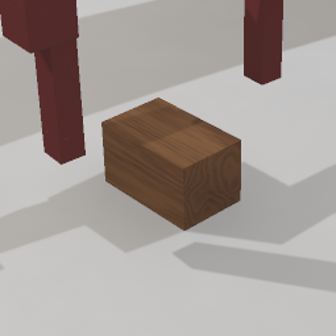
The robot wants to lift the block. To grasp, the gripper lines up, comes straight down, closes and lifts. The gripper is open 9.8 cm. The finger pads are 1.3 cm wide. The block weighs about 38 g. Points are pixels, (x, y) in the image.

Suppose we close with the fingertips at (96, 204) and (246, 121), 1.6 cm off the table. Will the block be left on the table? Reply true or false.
false
